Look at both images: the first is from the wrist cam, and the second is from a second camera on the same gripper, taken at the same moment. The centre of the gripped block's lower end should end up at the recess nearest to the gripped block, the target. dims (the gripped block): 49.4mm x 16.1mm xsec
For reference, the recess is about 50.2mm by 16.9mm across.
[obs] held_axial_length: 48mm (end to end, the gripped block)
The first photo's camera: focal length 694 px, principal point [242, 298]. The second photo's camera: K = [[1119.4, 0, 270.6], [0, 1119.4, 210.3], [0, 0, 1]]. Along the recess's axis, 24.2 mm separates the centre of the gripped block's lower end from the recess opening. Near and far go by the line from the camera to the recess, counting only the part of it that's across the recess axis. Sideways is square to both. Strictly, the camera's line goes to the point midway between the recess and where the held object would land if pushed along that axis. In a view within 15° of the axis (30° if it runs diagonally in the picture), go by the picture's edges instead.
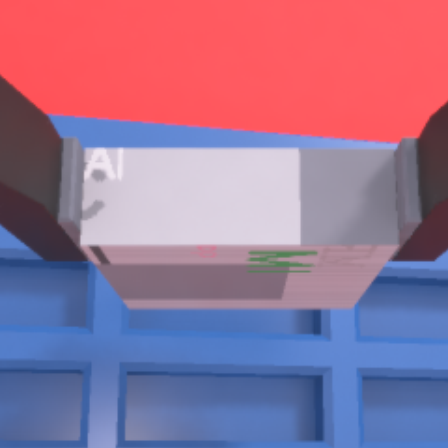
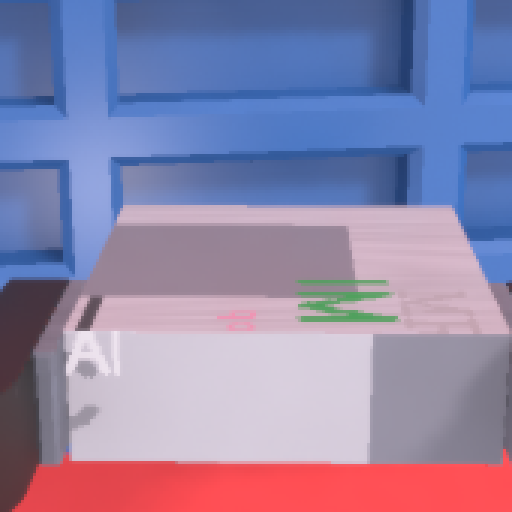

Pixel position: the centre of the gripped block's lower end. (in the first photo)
[240, 273]
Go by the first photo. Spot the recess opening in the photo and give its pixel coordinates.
[228, 298]
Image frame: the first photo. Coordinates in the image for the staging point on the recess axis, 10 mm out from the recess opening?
[235, 289]
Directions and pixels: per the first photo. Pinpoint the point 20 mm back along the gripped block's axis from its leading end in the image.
[240, 247]
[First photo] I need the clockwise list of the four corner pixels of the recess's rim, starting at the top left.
[131, 261], [321, 271], [323, 333], [129, 327]
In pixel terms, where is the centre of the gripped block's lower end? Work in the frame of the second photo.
[287, 255]
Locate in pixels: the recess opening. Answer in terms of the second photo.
[270, 209]
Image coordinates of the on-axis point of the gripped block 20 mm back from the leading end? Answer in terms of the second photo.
[287, 305]
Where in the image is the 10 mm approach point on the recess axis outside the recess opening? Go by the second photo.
[279, 227]
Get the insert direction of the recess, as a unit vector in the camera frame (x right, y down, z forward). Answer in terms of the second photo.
[-0.16, -0.29, 0.94]
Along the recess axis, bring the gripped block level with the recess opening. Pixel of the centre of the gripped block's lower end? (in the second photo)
[263, 210]
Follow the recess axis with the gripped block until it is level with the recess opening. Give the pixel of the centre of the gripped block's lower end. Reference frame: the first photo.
[224, 298]
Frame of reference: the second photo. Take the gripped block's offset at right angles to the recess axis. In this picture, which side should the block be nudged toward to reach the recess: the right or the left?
It should be nudged toward the right.
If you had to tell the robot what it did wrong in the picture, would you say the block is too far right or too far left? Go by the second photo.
I'd say it's too far left.
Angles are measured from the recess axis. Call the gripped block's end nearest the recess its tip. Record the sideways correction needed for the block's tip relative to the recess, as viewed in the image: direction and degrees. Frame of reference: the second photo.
Left, 9°
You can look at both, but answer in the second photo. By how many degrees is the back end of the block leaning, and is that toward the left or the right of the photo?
9°, toward the left.
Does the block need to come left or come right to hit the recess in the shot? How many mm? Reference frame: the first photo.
Right, 1 mm
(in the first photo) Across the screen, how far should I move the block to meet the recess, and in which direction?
1 mm to the right
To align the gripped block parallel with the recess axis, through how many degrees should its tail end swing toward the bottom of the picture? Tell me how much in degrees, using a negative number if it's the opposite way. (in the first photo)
0
